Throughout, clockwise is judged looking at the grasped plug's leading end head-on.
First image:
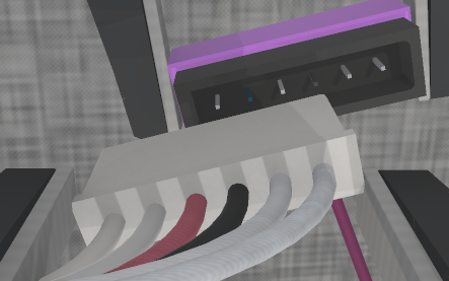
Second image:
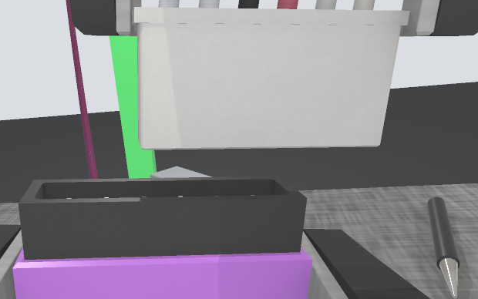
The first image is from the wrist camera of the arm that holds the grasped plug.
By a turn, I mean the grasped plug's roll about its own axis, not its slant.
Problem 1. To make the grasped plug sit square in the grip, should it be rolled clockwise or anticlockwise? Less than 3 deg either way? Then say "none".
anticlockwise

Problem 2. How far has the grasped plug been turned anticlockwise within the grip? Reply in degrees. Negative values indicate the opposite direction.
-15
